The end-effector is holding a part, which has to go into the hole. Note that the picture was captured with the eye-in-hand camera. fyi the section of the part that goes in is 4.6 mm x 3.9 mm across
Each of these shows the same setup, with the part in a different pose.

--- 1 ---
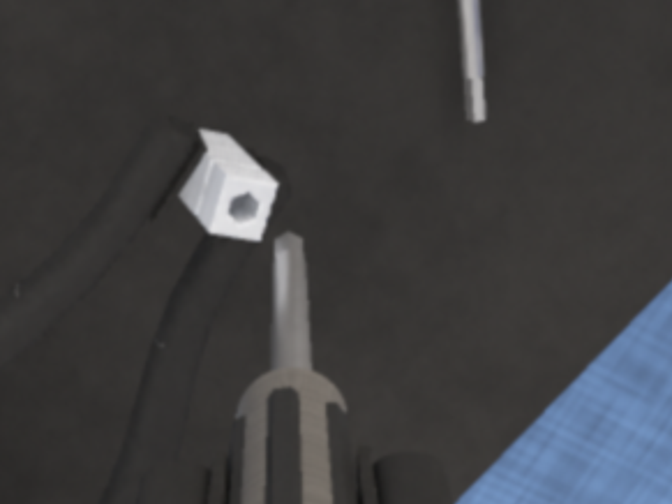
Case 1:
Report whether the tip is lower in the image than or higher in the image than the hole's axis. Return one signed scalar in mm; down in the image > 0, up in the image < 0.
5.6
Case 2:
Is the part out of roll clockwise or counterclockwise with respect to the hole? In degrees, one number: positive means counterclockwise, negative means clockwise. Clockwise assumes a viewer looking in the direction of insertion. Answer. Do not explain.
19
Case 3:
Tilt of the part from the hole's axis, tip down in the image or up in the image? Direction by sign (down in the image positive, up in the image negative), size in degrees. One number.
8
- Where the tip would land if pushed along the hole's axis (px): [283, 239]
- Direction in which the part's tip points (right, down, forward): [0.01, -0.30, 0.96]

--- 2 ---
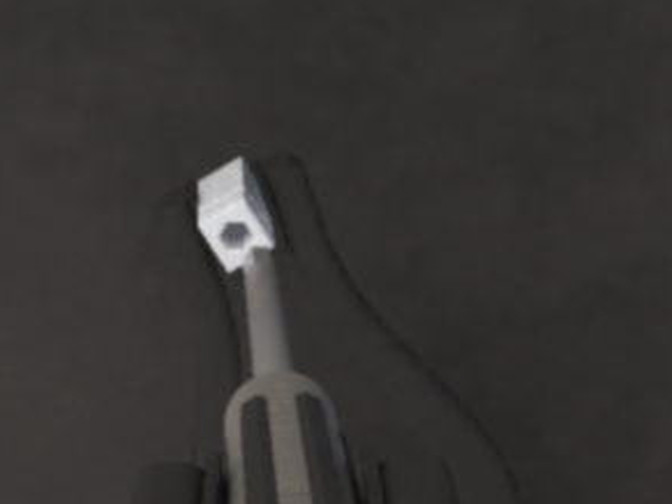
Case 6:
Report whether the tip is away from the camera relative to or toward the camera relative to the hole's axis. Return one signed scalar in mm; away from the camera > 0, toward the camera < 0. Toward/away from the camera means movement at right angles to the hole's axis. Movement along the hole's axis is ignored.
0.0
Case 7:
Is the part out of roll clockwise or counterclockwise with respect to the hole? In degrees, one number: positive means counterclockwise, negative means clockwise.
-5
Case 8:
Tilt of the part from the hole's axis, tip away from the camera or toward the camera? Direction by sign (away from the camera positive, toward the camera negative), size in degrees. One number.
5
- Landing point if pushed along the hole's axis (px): [256, 235]
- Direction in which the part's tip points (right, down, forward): [-0.04, -0.27, 0.96]
